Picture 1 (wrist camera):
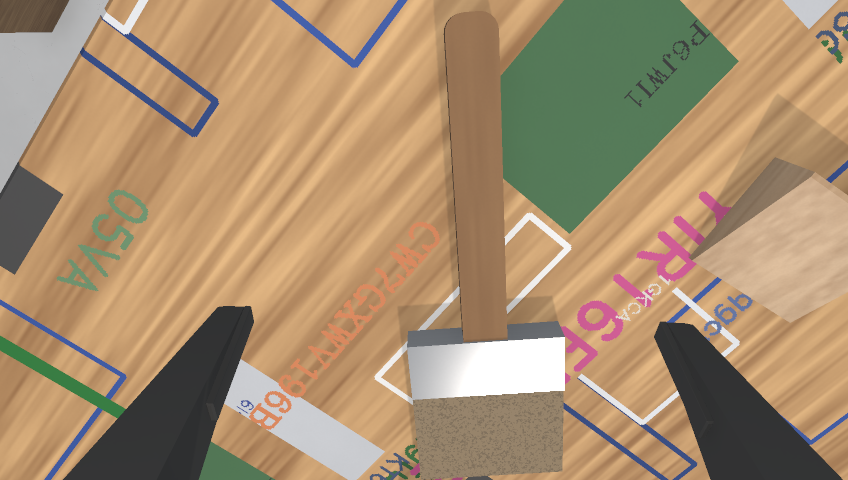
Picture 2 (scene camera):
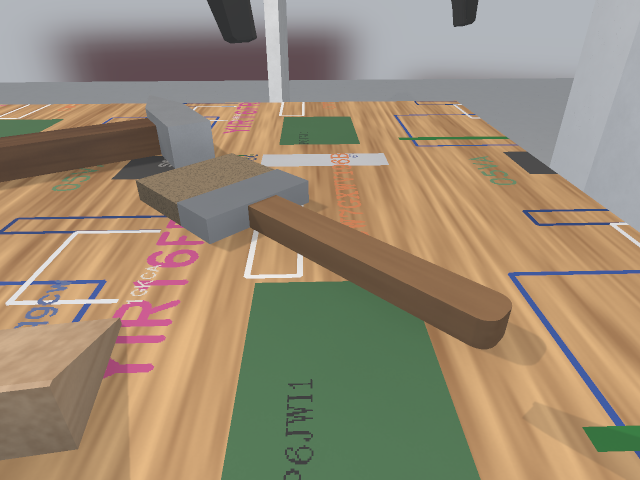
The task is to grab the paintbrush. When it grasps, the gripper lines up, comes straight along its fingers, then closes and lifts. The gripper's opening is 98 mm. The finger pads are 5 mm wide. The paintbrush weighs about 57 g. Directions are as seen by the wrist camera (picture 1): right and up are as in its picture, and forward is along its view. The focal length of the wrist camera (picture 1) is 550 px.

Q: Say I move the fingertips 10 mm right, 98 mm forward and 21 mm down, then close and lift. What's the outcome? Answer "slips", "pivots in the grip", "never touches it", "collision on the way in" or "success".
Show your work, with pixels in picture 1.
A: Open fingertips: [349, 332] and [581, 341]
Their height above the table: 6 mm
Way in: clear.
The fingers overlap it by 8 mm from their tips.
Width at the pads: 64 mm
Once gripped, the pads press on it head-on.
Weight: about 57 g
Center of mass: [484, 334]
The pads can hold that.
Answer: success

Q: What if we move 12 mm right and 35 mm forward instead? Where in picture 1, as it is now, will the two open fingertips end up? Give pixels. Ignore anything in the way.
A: [327, 298] and [647, 310]

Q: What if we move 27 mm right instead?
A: [362, 313] and [765, 328]
